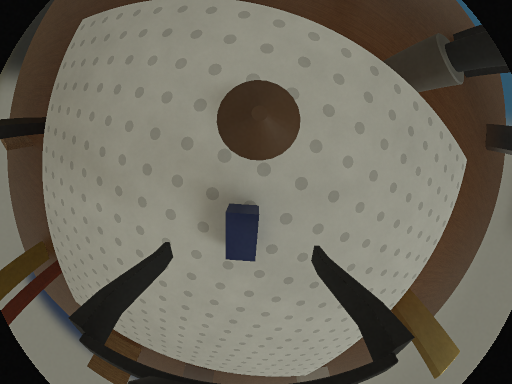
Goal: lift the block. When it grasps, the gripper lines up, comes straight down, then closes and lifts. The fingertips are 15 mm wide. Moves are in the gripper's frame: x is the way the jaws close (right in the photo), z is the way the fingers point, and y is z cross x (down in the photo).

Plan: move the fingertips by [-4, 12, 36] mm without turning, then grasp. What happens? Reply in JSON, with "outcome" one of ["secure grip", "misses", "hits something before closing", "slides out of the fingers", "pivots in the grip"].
{"outcome": "secure grip"}
